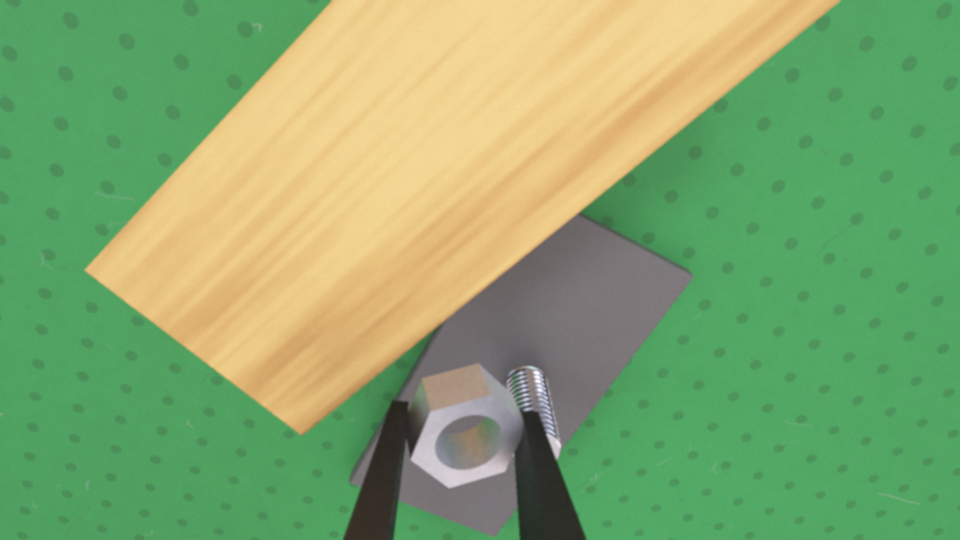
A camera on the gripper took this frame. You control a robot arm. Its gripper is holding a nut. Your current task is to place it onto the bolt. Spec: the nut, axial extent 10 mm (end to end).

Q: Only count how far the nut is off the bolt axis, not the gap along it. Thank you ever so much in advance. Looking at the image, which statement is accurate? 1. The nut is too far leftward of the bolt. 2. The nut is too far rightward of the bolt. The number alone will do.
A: 1

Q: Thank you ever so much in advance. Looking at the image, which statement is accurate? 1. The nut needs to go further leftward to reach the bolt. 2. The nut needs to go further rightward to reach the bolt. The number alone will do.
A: 2

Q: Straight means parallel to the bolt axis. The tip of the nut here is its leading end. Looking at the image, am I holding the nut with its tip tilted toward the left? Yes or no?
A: Yes

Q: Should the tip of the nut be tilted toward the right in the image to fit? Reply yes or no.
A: yes

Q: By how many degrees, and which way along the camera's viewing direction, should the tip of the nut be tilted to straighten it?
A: 3° away from the camera

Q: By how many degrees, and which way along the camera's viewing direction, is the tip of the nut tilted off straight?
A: 3° toward the camera

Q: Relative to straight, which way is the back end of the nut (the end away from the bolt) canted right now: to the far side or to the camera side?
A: Far side

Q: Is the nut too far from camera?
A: No
